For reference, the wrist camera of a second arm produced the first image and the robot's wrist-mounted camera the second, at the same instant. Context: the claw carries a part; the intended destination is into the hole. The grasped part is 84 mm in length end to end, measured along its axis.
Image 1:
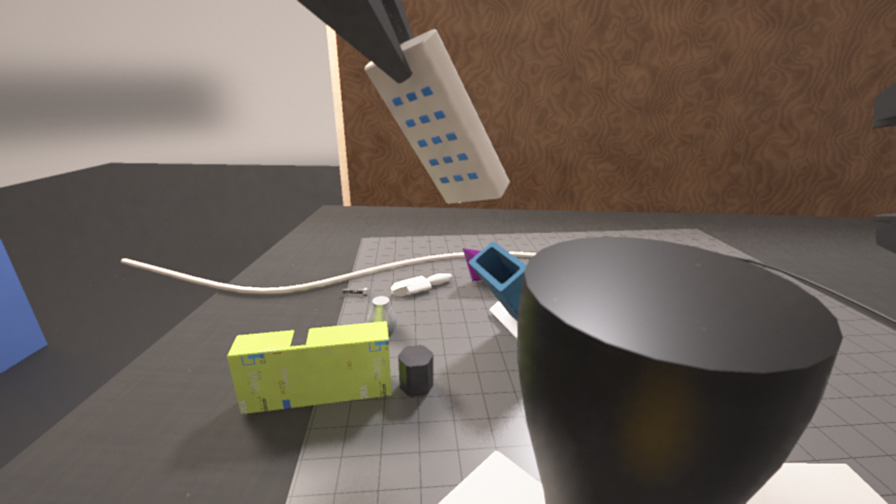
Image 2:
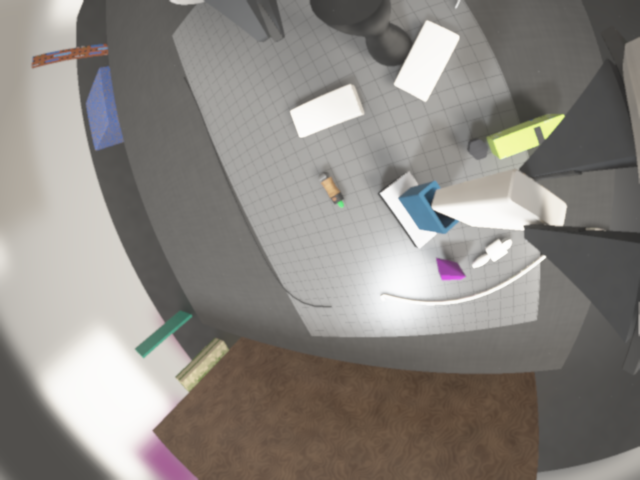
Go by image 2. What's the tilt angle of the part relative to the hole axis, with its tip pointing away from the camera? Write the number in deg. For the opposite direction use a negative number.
5
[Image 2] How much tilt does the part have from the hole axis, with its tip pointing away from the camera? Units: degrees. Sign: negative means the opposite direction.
5
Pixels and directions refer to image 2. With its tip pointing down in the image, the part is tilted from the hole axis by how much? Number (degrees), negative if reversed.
1
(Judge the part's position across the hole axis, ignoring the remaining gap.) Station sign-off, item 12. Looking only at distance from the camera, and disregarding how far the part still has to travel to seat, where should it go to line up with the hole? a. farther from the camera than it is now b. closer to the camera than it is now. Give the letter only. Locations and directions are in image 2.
a
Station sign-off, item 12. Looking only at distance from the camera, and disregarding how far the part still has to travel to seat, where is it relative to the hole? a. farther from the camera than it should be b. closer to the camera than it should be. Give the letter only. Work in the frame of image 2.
b
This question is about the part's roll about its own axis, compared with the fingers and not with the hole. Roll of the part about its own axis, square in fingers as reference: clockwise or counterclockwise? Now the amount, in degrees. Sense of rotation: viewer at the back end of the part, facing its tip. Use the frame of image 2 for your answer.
Clockwise, 24 deg
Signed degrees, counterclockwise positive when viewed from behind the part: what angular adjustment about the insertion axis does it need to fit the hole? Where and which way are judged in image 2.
-34
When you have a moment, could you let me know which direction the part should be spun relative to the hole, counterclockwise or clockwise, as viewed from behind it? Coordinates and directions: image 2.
Clockwise
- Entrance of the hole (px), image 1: [496, 264]
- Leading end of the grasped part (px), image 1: [477, 193]
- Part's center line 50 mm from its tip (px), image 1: [434, 115]
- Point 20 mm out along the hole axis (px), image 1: [481, 243]
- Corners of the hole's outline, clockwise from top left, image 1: [474, 260], [491, 245], [521, 268], [502, 285]
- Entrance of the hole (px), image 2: [440, 207]
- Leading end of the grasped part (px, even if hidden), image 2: [456, 207]
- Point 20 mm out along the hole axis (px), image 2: [451, 207]
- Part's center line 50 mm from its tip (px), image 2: [496, 205]
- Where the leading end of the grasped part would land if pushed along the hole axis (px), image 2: [425, 208]
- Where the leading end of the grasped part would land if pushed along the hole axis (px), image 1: [519, 255]
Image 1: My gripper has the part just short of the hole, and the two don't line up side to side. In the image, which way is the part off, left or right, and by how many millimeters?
Right, 14.8 mm
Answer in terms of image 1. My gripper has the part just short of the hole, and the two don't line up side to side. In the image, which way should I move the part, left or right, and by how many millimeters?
Left, 14.8 mm
